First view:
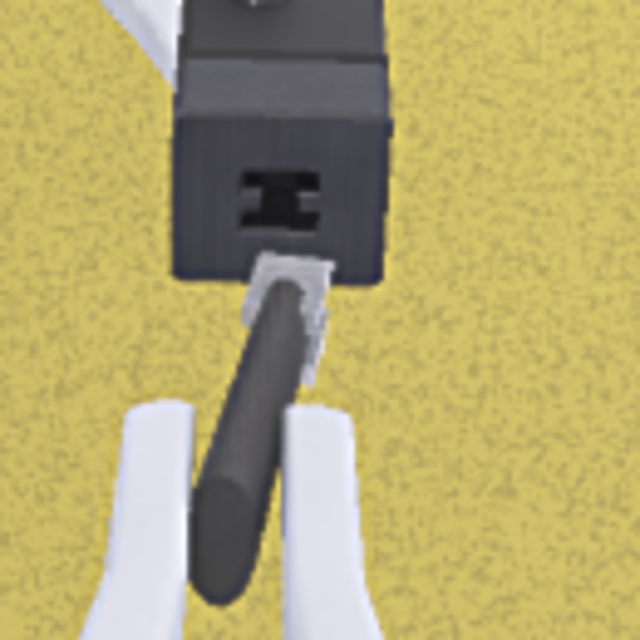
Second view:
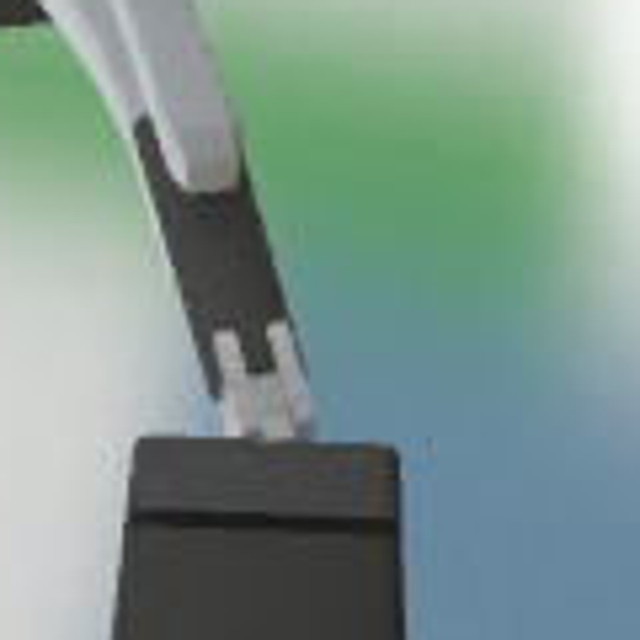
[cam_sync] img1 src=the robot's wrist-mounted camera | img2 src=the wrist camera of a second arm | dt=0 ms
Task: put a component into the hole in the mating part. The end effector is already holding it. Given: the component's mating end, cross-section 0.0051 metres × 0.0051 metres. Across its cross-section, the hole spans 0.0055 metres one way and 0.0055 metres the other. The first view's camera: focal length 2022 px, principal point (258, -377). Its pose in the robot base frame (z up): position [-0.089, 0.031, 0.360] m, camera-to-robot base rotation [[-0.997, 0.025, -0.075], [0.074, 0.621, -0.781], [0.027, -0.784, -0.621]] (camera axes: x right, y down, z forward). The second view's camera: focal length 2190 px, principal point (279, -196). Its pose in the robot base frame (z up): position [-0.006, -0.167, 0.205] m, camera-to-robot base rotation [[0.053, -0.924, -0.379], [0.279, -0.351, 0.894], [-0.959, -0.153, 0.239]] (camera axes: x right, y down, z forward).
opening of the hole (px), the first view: (279, 202)
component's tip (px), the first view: (294, 289)
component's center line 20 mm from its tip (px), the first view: (250, 436)
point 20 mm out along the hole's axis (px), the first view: (278, 402)
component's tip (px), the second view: (277, 449)
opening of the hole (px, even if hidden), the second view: (263, 533)
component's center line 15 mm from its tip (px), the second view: (228, 280)
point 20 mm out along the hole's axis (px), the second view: (271, 319)
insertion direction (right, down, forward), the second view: [-0.02, 0.46, -0.89]
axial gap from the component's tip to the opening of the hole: 8 mm
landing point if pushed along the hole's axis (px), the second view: (273, 546)
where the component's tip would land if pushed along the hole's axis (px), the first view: (294, 210)

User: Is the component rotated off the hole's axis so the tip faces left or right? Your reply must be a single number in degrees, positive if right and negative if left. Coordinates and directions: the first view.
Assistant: 8

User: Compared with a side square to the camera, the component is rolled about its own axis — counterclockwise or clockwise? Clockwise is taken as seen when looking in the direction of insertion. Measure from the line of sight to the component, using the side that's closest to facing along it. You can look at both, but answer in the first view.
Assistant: counterclockwise

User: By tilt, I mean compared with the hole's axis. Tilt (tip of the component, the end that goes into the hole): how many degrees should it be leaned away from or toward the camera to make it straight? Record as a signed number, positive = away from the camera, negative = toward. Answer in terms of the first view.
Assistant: -16°

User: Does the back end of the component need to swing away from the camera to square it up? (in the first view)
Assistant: Yes

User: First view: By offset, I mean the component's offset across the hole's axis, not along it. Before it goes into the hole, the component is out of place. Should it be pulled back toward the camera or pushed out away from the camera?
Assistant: Pulled back

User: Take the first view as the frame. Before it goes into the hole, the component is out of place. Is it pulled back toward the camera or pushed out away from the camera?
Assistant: Pushed out
